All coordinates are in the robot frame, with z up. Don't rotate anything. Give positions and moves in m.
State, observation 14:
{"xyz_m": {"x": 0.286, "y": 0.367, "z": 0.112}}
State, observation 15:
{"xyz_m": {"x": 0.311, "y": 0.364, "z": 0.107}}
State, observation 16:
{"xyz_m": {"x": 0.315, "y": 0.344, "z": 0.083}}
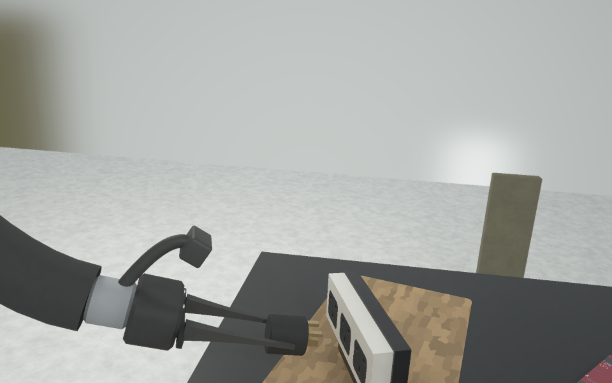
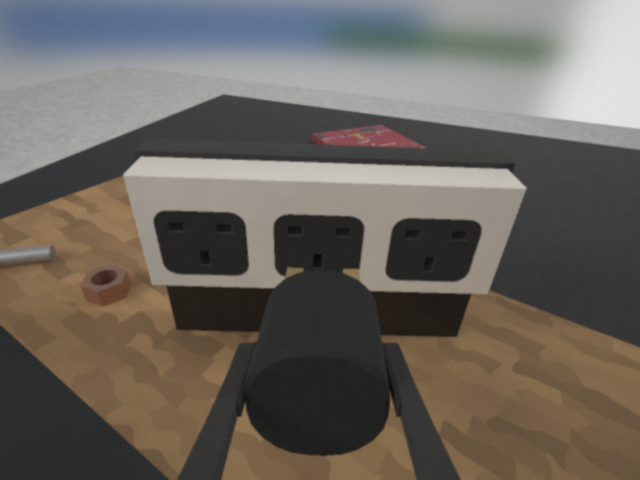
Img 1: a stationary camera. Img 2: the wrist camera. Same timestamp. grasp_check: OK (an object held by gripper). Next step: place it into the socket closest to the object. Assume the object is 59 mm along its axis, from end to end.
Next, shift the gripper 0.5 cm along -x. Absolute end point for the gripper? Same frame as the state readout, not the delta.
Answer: {"x": 0.310, "y": 0.344, "z": 0.083}
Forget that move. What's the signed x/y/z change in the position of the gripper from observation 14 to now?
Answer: {"x": 0.029, "y": -0.023, "z": -0.029}
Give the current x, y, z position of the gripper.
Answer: {"x": 0.315, "y": 0.344, "z": 0.083}
